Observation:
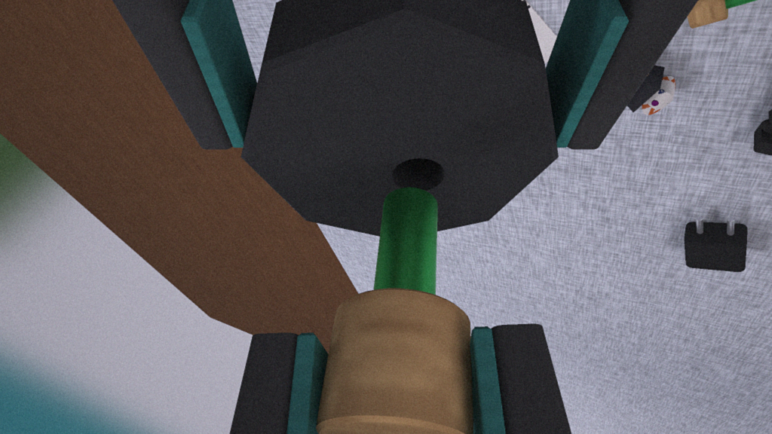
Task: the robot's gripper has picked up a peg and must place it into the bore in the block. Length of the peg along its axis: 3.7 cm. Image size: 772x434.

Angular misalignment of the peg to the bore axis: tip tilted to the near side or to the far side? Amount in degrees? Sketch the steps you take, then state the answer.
If it were straight, the peg would be seen about 55° from end-on
It's seen about 50° from end-on
Its tail end leans 55 - 50 = 5° to the near side, so its tip points to the far side
So: far side, 5°

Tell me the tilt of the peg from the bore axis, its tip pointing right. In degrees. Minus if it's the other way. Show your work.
Tip at [410, 205]
30 mm back along its center line: [397, 383]
If it were straight, that would be at [417, 390]
The difference has a component of 18.7 px left
At about 7.65 px/mm, that's 18.7 / 7.65 = 2.4 mm
Its tail end leans asin(2.4 / 30) = 5° that way, so its tip points right
So: 5

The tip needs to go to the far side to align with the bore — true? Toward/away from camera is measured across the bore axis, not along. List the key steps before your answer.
Tip at [410, 205], bore at [418, 175]
Gap along the axis ≈ 8.4 mm
Pushed straight in, it lands at [409, 167]
Its miss has a component of 9.1 px to the near side
Scale that way ≈ 3.5 px/mm
Offset = 9.1 / 3.5 = 2.6 mm
So: yes

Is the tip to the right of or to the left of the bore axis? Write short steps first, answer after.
Tip at [410, 205], bore at [418, 175]
Gap along the axis ≈ 8.4 mm
Pushed straight in, it lands at [409, 167]
Its miss has a component of 8.6 px left
Scale that way ≈ 5.51 px/mm
Offset = 8.6 / 5.51 = 1.6 mm
So: left

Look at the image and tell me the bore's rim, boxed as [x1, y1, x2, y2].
[392, 158, 444, 191]

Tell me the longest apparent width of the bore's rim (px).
53 px

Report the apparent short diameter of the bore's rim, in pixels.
33 px

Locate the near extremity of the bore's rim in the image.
[417, 158]

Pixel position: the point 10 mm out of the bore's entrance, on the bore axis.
[420, 221]

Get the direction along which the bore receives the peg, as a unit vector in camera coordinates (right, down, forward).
[0.00, -0.83, 0.56]

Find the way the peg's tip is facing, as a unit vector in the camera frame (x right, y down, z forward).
[0.09, -0.78, 0.62]

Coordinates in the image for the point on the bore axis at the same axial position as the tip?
[420, 213]
